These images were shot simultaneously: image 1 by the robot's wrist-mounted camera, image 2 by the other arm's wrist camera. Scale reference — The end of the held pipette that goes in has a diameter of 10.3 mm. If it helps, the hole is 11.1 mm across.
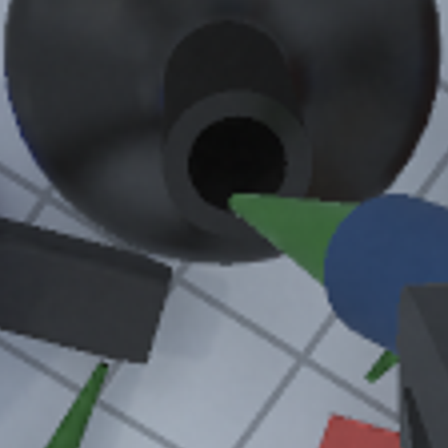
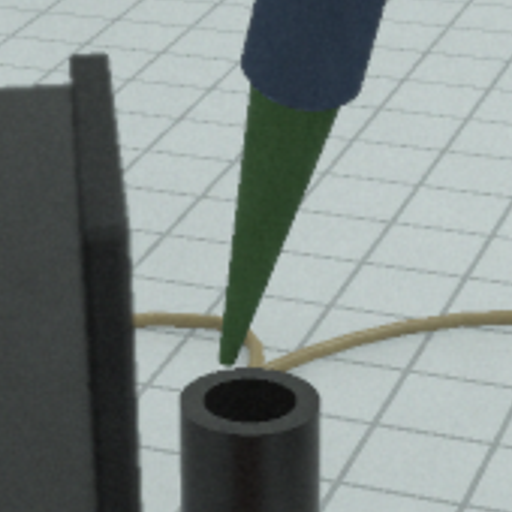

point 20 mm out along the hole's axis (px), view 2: (249, 245)
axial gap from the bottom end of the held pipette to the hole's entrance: 5.5 mm
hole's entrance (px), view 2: (249, 400)
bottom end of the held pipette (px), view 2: (226, 360)
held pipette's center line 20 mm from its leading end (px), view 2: (260, 229)

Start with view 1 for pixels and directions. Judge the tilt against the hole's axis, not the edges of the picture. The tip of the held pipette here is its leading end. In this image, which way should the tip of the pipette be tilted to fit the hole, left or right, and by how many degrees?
Right, 18 degrees

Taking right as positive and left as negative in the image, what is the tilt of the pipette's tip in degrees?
-18°
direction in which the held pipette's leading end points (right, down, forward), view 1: [-0.32, -0.22, 0.92]
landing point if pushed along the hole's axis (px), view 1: (237, 188)
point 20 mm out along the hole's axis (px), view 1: (244, 216)
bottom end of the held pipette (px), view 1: (238, 202)
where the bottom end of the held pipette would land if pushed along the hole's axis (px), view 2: (227, 402)
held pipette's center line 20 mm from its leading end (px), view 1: (304, 230)
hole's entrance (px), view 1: (237, 164)

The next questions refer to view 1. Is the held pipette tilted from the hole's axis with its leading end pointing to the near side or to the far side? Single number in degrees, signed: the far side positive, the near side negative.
5

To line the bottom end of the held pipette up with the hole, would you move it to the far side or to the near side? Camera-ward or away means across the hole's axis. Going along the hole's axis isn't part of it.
near side

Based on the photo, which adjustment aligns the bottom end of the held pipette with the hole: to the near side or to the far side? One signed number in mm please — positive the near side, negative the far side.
2.7

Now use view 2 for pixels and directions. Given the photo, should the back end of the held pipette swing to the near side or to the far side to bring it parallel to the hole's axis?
far side

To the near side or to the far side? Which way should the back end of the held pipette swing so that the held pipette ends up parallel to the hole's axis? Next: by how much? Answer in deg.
15 degrees to the far side
